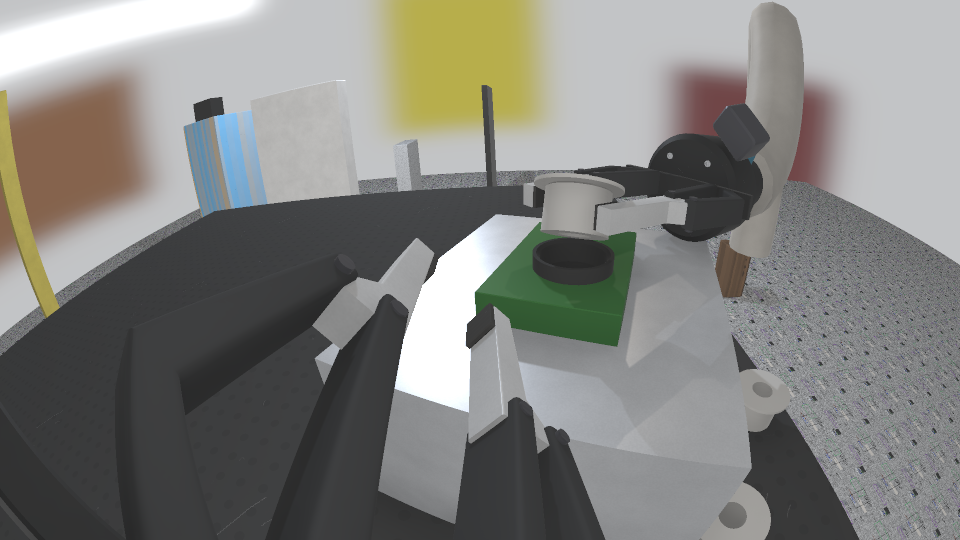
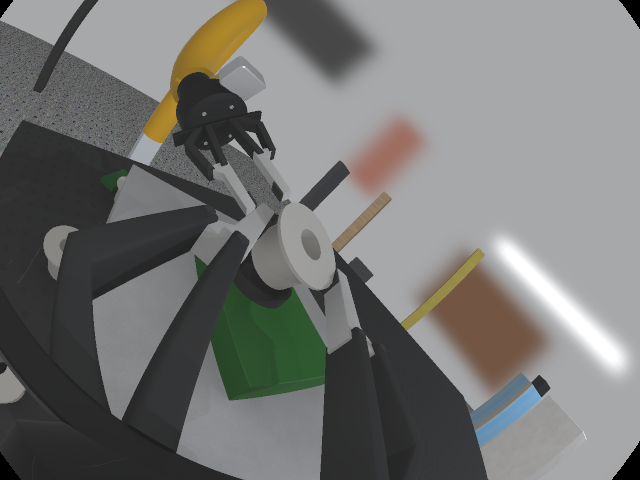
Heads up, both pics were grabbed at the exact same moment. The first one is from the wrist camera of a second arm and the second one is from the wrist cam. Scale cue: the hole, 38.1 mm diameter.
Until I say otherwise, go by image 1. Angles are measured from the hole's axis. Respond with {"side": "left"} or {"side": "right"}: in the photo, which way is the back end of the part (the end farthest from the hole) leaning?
{"side": "right"}
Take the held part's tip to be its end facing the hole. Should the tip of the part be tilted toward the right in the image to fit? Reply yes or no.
yes
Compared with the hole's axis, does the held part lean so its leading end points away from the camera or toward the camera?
Toward
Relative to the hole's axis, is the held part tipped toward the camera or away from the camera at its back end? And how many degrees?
Away, 26°
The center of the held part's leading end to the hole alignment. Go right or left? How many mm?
Left, 0.1 mm
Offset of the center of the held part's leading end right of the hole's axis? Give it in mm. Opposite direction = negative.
0.1
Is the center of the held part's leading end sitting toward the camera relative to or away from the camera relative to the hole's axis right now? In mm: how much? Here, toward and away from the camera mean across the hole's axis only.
Toward, 0.1 mm
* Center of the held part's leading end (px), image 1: x=574, y=235
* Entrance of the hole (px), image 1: x=573, y=252
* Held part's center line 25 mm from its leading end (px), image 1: x=579, y=190
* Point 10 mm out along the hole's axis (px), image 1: x=574, y=235
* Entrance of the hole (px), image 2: x=264, y=270
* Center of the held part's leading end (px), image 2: x=274, y=259
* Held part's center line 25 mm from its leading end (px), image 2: x=307, y=246
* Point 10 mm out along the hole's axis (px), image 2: x=274, y=259
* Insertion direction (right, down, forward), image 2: [-0.69, 0.70, 0.19]
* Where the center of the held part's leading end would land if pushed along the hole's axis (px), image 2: x=264, y=270
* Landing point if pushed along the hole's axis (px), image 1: x=573, y=252
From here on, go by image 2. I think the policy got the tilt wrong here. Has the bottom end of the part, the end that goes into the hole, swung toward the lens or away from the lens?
away
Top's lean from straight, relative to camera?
19° toward the camera.
